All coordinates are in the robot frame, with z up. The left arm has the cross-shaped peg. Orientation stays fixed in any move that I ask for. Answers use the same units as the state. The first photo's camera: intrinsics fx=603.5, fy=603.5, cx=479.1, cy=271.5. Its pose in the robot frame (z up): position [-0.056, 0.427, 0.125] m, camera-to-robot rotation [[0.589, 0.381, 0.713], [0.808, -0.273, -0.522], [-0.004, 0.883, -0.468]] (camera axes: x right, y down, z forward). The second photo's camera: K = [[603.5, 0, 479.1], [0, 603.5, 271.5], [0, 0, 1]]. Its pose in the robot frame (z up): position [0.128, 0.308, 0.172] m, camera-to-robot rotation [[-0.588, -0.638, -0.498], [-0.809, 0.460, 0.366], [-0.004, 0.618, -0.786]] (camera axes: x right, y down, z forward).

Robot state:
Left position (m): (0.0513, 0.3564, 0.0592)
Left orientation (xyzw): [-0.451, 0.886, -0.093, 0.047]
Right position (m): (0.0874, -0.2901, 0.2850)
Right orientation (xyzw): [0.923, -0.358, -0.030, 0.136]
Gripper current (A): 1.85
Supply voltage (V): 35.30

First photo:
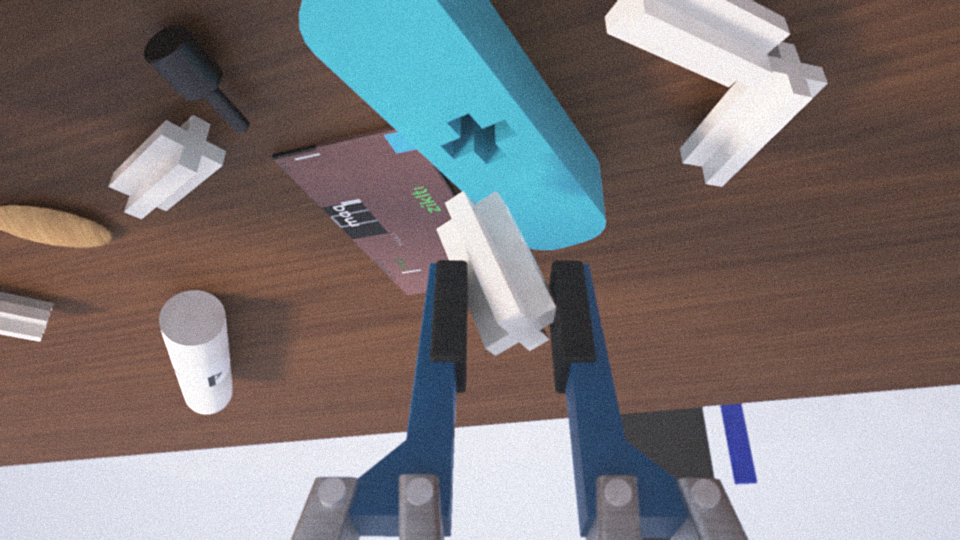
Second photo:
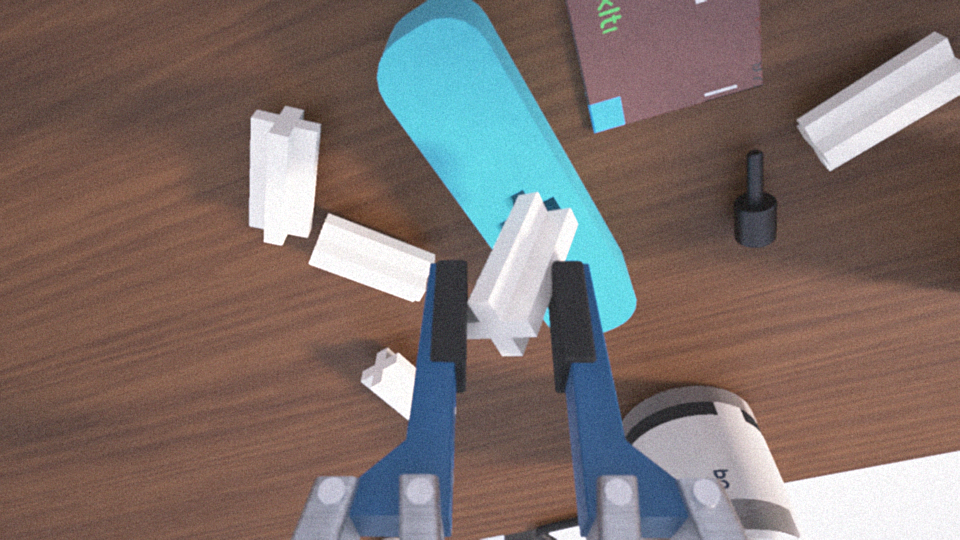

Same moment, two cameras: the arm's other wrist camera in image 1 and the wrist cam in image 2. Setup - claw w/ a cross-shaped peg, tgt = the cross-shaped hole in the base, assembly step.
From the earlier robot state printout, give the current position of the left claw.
(0.0513, 0.3564, 0.0592)
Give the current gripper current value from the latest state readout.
1.85 A
